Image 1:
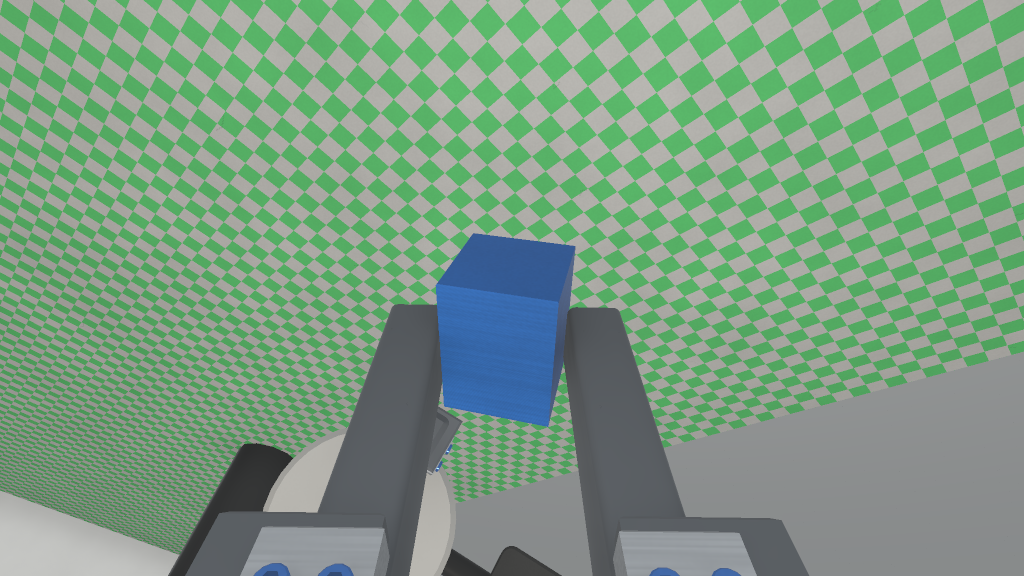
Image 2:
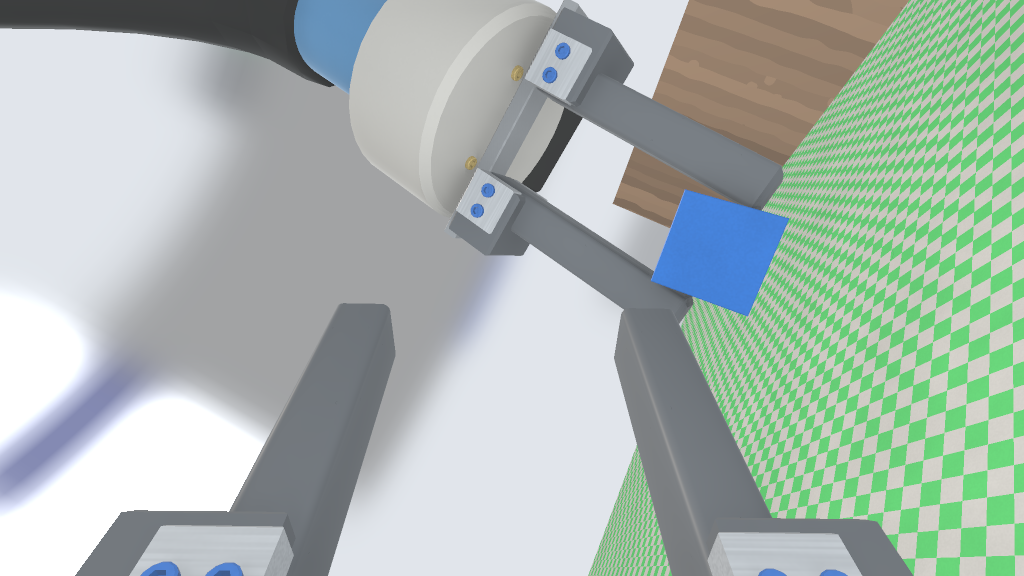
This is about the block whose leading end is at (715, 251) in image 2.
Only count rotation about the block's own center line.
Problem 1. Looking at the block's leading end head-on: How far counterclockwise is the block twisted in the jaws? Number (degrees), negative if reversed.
14
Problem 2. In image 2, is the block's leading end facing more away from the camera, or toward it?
Toward
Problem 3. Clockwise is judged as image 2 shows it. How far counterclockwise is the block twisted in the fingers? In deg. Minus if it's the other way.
14
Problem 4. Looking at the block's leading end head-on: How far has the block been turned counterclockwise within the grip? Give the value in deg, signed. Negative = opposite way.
14
